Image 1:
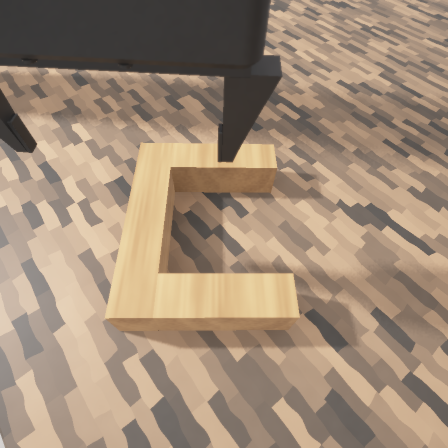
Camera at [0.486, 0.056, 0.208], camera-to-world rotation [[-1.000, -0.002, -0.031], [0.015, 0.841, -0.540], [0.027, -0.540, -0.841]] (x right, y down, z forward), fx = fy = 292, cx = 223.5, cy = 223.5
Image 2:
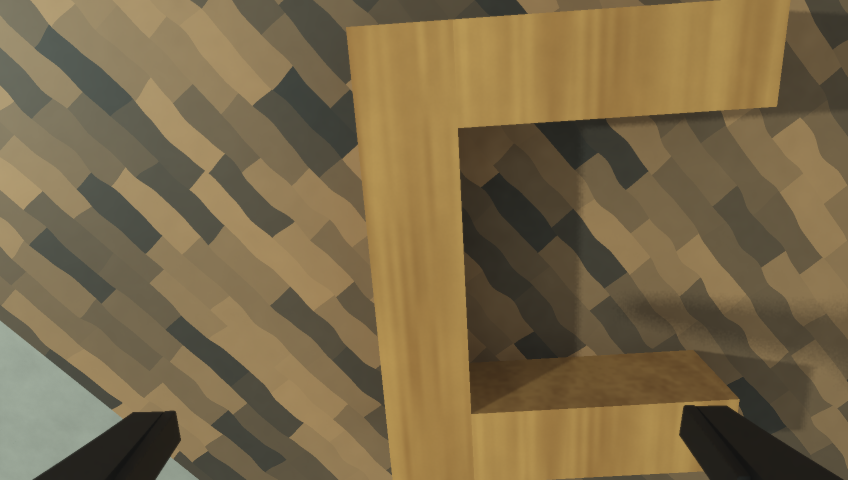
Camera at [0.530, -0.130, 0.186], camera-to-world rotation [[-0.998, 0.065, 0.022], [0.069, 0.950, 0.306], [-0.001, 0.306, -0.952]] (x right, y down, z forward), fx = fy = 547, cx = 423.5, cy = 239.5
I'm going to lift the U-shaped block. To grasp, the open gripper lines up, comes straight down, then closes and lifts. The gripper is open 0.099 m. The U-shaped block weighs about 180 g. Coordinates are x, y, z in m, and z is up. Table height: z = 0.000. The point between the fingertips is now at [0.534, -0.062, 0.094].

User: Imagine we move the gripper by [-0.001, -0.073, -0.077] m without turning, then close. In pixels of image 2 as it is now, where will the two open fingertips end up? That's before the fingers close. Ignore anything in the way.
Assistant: [242, 45] and [582, 40]

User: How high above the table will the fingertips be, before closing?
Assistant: 0.017 m

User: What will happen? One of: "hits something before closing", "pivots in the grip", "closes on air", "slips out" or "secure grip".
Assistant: hits something before closing
